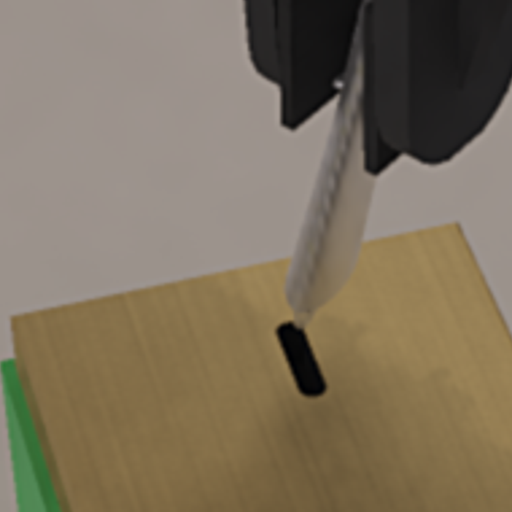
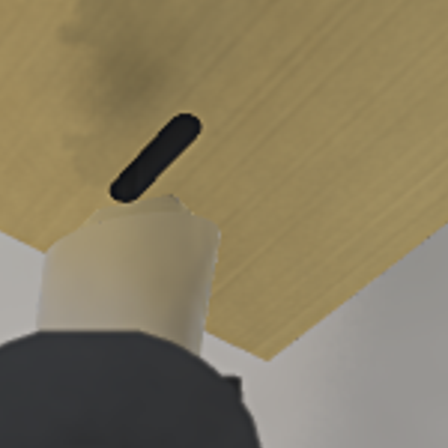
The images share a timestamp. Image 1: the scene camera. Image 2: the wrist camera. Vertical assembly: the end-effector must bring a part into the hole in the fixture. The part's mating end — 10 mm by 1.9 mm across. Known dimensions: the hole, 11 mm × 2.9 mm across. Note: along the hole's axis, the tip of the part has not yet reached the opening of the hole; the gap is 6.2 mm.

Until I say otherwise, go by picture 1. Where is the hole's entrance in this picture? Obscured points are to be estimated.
(301,358)

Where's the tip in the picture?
(312,305)

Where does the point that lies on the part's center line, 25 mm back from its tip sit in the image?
(362,118)

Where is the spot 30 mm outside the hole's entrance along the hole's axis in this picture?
(293,126)

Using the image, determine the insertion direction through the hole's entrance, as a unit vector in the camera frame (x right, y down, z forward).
[0.02, 0.71, 0.70]

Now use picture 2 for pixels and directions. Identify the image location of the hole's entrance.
(154,160)

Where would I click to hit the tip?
(136,208)

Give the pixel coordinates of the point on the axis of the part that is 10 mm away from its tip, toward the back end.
(125,282)

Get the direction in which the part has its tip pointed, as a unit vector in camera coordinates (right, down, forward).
[0.11, -0.66, 0.74]

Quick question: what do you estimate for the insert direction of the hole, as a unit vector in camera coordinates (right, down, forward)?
[0.01, -0.79, 0.62]

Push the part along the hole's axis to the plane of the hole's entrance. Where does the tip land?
(135,157)

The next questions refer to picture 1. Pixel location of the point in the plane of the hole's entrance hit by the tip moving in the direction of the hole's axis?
(313,351)

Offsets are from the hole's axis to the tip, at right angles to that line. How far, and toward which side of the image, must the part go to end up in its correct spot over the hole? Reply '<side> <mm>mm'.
left 1.3mm

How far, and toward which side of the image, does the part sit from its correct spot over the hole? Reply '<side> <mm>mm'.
right 1.3mm

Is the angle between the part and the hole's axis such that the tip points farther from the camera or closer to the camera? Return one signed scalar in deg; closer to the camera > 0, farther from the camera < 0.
-2

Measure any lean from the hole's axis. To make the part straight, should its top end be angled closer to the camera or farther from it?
It should be angled farther from the camera.

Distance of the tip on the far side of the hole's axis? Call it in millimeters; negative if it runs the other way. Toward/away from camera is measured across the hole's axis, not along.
1.0

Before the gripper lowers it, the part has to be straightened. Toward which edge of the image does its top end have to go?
Left

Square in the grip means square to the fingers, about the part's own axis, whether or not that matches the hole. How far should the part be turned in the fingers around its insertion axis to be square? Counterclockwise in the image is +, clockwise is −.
-18°

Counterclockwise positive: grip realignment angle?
-18°

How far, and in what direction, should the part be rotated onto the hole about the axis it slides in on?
38 degrees counterclockwise

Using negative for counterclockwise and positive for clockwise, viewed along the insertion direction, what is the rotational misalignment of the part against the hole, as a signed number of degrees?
+38°
